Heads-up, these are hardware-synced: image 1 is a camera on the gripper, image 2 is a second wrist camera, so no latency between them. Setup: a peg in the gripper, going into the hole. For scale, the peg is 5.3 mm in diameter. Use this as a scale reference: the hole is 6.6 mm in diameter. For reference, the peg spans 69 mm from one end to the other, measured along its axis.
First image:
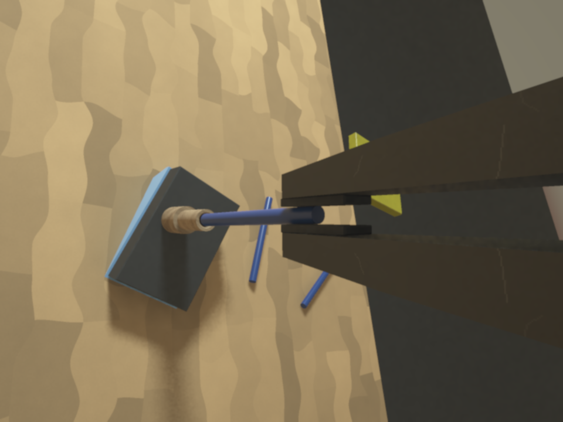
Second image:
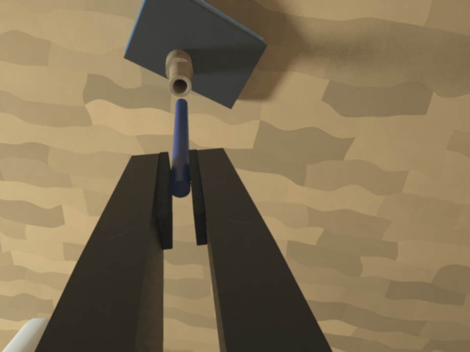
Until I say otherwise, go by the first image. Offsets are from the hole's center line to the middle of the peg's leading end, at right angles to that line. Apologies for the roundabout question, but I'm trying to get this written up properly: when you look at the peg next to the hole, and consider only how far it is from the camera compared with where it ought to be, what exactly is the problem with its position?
It's too close to the camera
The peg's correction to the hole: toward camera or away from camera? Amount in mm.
Away from camera, 4.6 mm.
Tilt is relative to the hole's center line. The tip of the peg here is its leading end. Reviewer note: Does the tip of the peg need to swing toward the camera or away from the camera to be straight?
The tip needs to swing 3° away from the camera.
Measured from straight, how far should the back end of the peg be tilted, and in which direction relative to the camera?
3°, toward the camera
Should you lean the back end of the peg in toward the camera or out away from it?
toward
